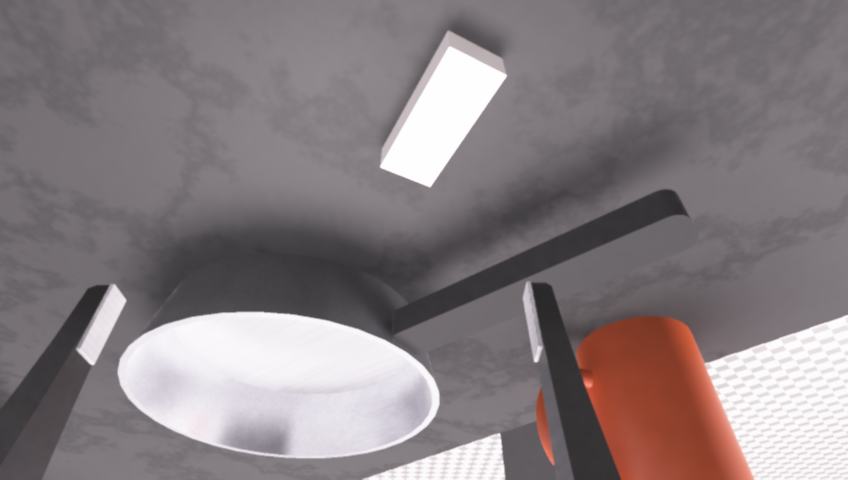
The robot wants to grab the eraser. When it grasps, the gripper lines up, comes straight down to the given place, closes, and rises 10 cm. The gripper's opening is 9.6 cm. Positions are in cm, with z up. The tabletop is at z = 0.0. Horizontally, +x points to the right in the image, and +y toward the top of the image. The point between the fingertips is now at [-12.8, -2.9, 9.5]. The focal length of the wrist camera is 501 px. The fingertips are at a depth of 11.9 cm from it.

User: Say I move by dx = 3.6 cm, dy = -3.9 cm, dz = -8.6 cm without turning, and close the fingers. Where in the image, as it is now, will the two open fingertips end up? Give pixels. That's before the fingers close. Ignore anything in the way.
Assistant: [336, 184] and [569, 182]

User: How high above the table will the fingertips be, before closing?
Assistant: 0.9 cm

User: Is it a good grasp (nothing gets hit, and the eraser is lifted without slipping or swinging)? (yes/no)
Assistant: no
